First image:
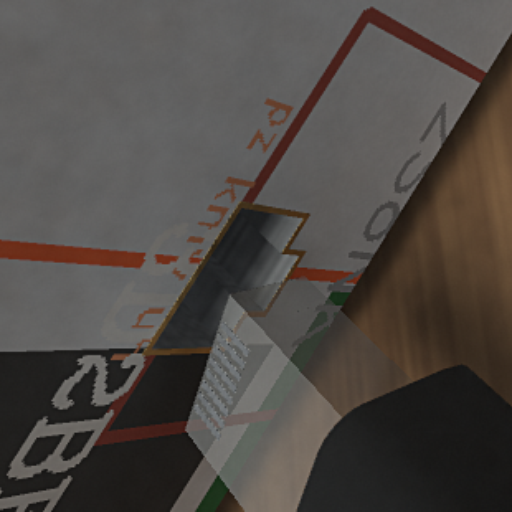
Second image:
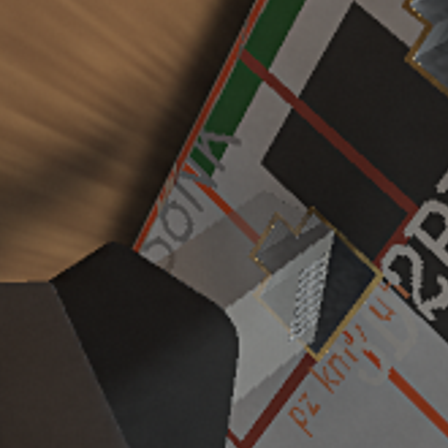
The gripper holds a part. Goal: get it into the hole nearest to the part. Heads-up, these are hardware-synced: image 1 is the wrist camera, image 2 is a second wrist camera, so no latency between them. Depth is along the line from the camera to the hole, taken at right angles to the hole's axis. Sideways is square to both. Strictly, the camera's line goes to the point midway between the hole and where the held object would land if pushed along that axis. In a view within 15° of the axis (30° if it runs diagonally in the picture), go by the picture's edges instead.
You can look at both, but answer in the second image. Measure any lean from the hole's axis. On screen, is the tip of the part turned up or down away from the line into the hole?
up

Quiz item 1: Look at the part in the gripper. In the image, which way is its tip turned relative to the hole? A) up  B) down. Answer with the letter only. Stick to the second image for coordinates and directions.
A

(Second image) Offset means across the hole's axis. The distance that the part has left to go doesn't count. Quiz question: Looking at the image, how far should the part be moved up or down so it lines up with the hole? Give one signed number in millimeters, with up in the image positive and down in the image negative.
-2.4 mm

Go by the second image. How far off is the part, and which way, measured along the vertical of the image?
2.4 mm toward the top

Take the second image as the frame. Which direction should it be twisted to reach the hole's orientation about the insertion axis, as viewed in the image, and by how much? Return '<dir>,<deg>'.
clockwise,17.6

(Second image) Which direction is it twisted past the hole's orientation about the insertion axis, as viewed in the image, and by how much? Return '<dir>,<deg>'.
counterclockwise,17.6

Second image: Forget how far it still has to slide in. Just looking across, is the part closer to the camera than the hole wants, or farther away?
closer

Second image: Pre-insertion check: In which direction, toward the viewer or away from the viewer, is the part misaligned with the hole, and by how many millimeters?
Toward the viewer, 3.0 mm
